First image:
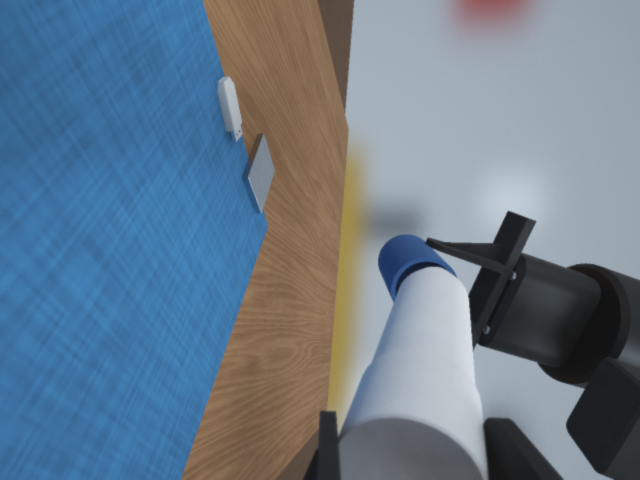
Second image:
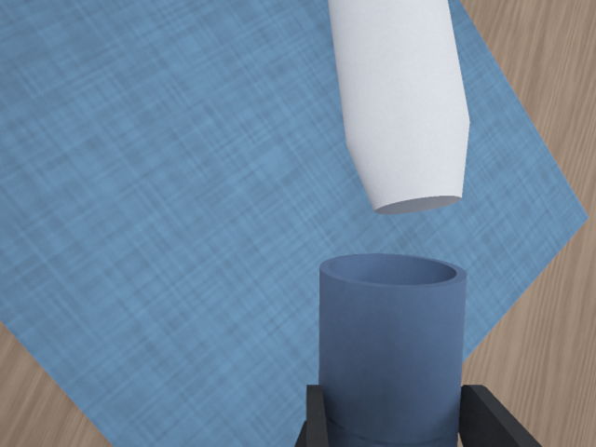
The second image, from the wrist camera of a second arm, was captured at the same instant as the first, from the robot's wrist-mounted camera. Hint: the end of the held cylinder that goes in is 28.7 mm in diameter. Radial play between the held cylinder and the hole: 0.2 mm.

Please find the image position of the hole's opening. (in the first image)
(425, 290)
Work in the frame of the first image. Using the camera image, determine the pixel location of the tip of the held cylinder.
(434, 287)
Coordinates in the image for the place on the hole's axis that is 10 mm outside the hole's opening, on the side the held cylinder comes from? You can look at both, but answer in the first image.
(430, 297)
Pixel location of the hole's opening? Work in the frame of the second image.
(390, 267)
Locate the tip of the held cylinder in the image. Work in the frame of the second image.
(416, 205)
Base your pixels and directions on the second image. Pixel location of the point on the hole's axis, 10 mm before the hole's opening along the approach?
(391, 225)
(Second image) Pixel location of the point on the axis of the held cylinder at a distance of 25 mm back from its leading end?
(401, 106)
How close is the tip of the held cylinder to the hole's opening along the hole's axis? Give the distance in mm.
14.4 mm
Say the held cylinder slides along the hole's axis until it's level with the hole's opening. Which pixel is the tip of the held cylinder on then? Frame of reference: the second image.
(414, 265)
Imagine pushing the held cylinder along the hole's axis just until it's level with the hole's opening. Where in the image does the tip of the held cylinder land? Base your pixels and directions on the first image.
(426, 277)
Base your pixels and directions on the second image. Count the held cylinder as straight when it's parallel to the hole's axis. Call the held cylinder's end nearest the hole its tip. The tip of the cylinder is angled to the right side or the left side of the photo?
It is angled to the right side.
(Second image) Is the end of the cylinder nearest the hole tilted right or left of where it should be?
right
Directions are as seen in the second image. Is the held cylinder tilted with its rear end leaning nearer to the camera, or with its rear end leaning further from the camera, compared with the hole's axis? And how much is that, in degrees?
14° further
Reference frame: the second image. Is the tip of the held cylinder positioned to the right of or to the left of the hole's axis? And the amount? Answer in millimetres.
5.5 mm right
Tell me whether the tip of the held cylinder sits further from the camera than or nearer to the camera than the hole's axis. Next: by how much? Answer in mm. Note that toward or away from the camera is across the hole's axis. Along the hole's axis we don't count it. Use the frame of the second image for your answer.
3.5 mm further
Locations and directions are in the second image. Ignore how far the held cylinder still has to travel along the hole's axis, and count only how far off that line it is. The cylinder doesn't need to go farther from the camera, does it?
No, it doesn't.
